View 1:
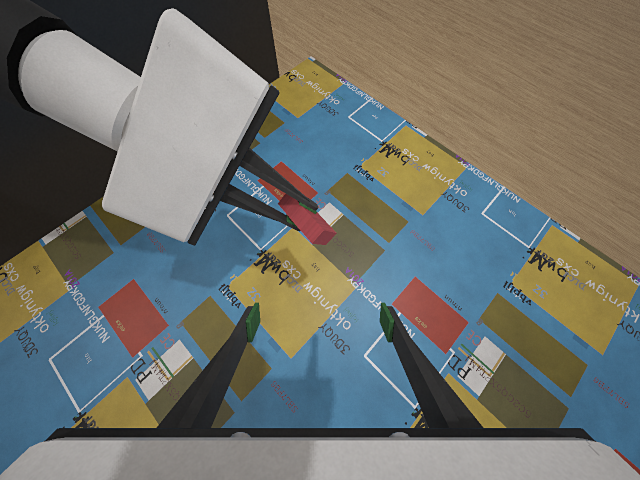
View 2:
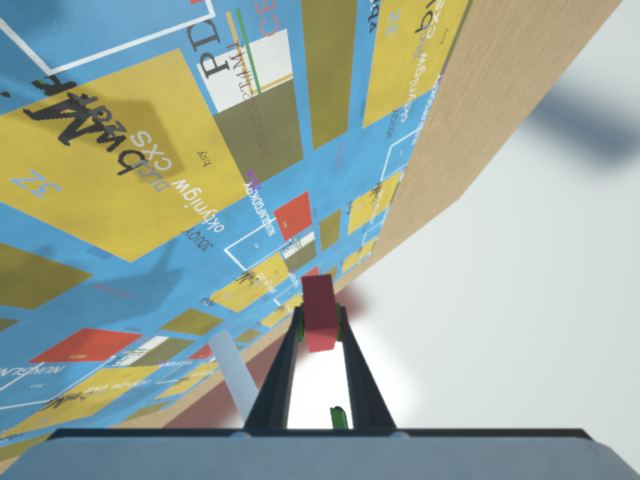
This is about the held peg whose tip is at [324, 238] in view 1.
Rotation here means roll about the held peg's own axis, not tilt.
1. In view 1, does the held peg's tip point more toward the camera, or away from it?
toward
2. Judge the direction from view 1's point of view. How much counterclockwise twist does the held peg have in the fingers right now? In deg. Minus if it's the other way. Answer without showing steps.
-6.4
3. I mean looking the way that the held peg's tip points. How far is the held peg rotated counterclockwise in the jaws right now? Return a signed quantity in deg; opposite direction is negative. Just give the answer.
6.4
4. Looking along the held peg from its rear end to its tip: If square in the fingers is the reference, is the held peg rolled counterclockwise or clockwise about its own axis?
counterclockwise
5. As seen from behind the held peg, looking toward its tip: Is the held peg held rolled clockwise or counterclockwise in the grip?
counterclockwise
